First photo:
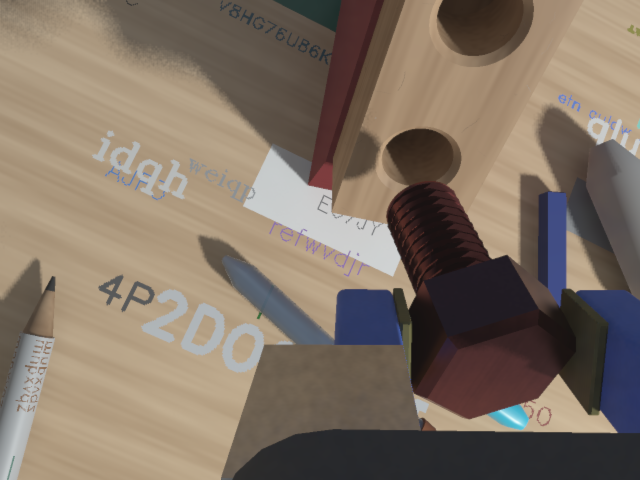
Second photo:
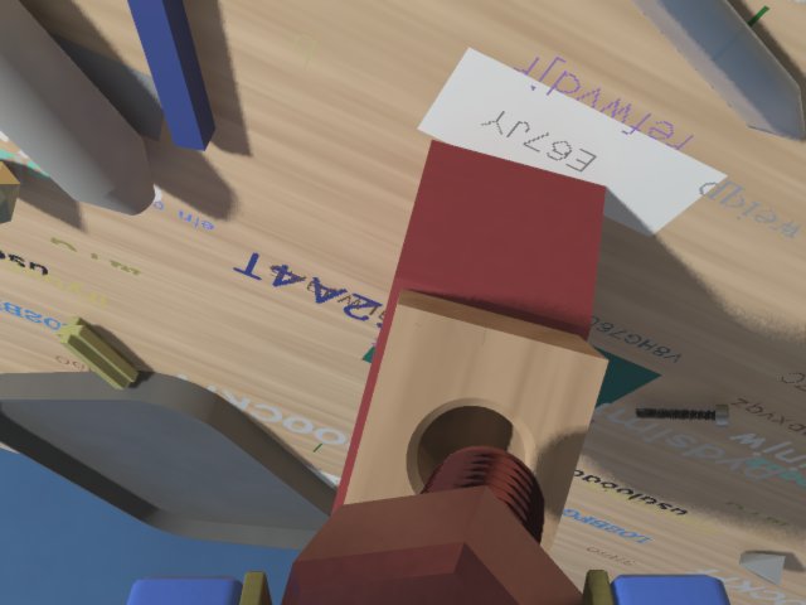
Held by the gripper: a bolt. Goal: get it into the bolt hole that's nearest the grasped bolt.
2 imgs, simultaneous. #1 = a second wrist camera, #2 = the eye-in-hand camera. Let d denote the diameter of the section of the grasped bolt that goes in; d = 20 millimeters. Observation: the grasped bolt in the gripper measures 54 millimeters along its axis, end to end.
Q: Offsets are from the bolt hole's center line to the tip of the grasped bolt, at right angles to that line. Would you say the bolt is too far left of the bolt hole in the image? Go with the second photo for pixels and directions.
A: No
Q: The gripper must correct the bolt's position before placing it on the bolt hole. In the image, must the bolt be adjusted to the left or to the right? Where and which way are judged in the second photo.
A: To the left
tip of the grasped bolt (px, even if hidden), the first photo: [420, 208]
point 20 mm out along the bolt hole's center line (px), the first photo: [423, 207]
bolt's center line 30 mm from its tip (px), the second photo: [451, 591]
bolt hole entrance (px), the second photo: [471, 462]
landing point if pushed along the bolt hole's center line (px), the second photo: [476, 461]
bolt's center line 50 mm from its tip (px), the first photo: [492, 358]
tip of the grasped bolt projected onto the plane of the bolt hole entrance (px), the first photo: [414, 162]
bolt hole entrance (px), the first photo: [417, 162]
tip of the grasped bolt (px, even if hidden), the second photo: [485, 501]
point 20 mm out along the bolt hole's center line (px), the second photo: [479, 501]
